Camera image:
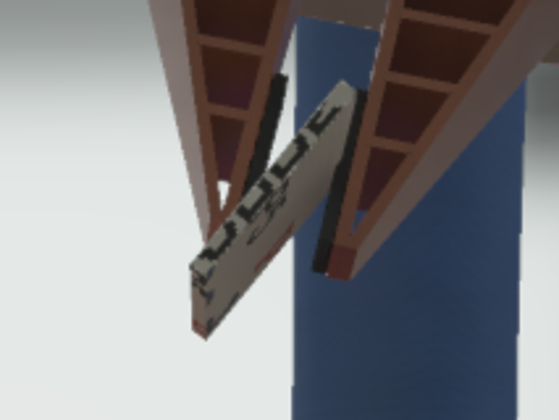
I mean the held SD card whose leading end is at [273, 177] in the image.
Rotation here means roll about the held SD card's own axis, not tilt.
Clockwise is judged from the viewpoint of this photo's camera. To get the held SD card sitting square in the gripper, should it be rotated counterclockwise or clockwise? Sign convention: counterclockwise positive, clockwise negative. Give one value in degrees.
25.8

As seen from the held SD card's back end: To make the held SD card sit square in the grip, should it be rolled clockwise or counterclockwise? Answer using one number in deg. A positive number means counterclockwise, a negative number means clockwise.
-25.8
